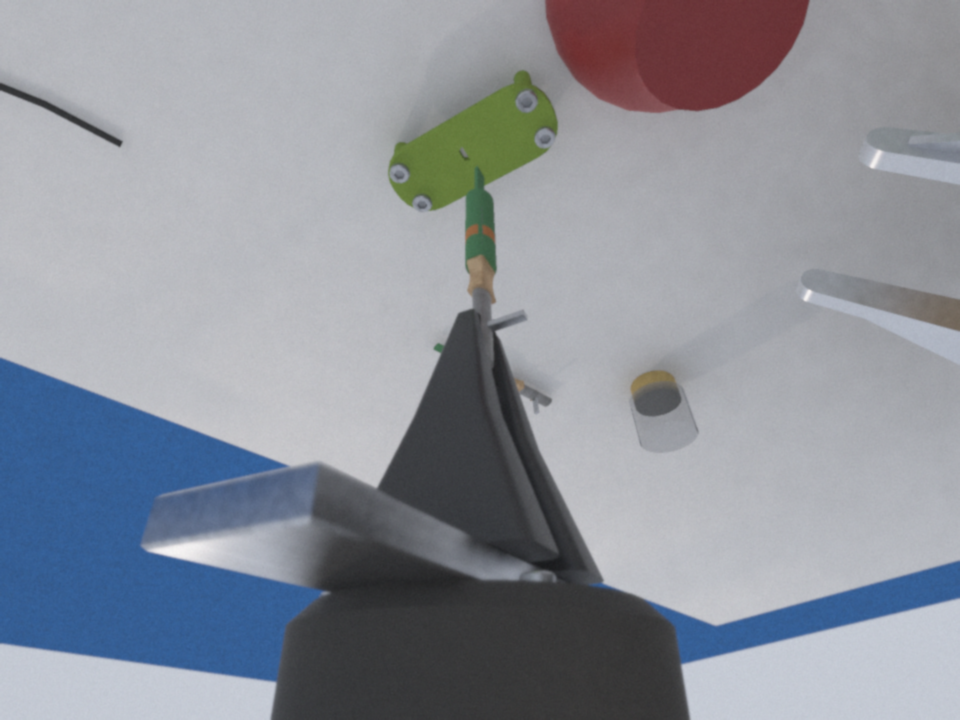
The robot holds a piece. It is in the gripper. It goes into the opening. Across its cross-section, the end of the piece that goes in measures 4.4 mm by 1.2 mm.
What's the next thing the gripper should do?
Tilt the piece's back end 4° closer to the camera, pivoting on its tip. Shift the piece 4 mm left and 1 mm closer to the camera. Then guide it straight in.

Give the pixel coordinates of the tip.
(478, 171)

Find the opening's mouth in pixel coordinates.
(464, 154)

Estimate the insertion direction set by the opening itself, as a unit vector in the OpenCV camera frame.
[-0.04, -0.75, 0.66]

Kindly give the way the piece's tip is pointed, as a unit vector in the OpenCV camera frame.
[-0.02, -0.80, 0.60]

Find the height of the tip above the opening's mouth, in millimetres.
9 mm

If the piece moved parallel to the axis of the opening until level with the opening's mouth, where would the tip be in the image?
(477, 155)

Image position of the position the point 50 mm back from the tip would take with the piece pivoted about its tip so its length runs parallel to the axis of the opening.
(486, 286)
